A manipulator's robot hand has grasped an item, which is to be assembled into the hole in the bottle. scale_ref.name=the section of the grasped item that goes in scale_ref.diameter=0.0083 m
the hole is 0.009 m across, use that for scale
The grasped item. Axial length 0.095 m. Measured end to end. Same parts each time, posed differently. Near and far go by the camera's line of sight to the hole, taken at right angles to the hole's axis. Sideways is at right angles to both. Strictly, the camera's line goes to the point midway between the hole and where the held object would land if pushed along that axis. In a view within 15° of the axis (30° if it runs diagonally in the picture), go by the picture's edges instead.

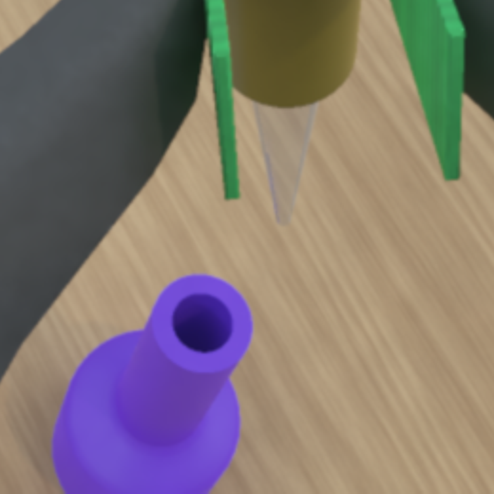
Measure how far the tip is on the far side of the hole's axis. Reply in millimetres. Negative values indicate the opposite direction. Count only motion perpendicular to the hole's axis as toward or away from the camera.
-4
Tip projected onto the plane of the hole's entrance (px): (206, 354)
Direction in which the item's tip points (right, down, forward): [0.05, 0.54, 0.84]
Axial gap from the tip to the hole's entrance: 48 mm

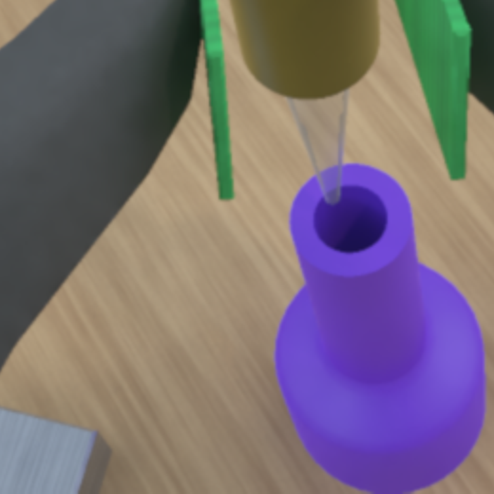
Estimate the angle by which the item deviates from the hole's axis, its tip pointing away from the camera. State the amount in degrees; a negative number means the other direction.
3
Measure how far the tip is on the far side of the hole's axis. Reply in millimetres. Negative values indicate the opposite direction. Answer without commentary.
0
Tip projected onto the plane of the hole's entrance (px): (338, 223)
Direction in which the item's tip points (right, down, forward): [0.14, 0.50, 0.85]
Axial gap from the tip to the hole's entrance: 7 mm

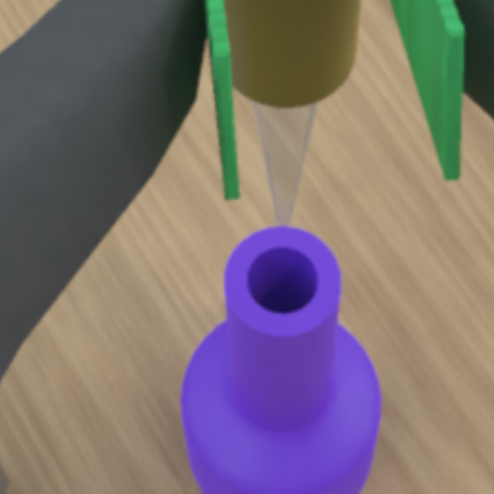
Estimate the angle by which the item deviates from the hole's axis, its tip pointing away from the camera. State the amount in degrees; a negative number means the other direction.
0
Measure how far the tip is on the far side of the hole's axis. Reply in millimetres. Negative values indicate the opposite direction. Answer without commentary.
0
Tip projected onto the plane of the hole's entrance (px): (282, 280)
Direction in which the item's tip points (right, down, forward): [0.05, 0.54, 0.84]
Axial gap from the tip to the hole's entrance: 18 mm

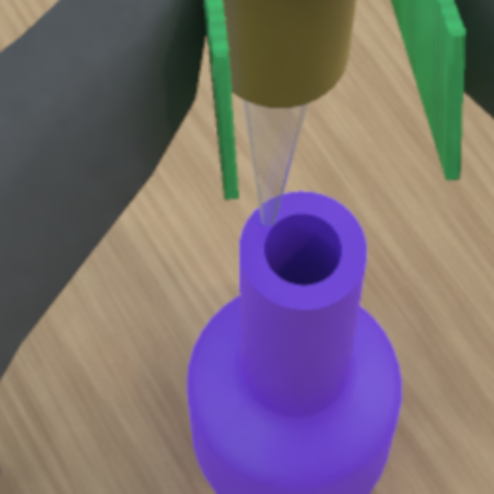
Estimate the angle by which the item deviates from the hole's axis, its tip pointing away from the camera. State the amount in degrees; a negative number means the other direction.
0
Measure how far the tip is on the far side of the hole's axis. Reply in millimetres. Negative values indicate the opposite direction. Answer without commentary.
3
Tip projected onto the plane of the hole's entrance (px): (268, 226)
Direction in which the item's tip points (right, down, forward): [0.02, 0.54, 0.84]
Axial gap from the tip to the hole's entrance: 2 mm

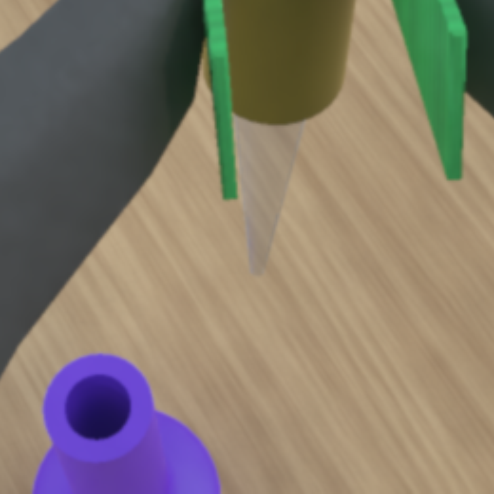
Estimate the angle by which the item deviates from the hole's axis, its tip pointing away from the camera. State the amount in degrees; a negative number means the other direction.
-6
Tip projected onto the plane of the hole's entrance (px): (259, 382)
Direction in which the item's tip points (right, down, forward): [0.00, 0.63, 0.78]
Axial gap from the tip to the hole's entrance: 38 mm

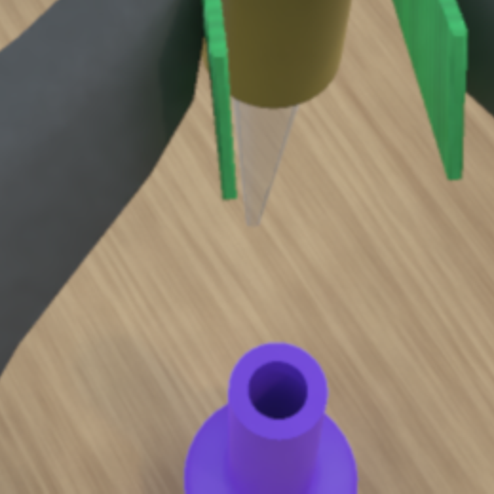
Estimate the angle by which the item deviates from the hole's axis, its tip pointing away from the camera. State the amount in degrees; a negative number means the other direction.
0
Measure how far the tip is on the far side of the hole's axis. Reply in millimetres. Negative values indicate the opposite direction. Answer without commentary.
-1
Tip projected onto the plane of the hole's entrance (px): (247, 391)
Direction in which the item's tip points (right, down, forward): [-0.01, 0.55, 0.84]
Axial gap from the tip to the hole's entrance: 60 mm

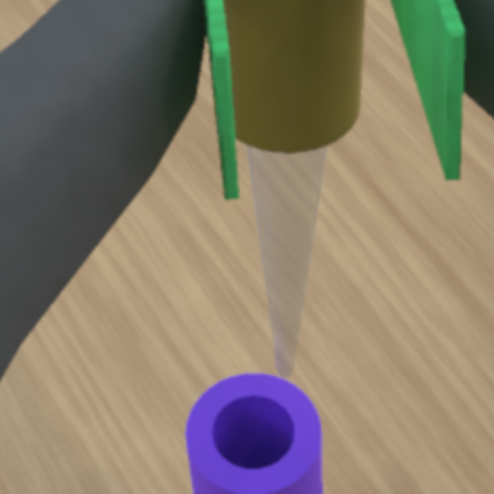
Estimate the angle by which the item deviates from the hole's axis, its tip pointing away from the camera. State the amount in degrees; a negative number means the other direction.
-5
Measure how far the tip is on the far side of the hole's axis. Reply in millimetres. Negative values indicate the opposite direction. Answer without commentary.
3
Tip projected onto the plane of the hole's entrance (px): (286, 409)
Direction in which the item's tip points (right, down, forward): [0.04, 0.78, 0.62]
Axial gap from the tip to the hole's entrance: 8 mm

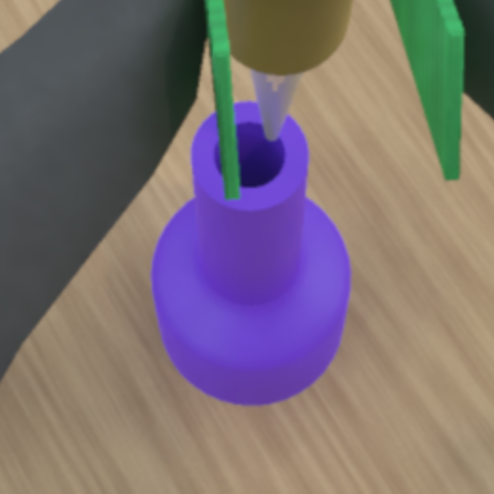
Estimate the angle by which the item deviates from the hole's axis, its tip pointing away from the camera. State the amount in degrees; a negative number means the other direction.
6
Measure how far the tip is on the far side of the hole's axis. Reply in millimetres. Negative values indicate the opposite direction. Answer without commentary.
-1
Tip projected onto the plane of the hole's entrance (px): (271, 162)
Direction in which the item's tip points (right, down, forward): [0.03, 0.39, 0.92]
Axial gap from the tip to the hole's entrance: 9 mm
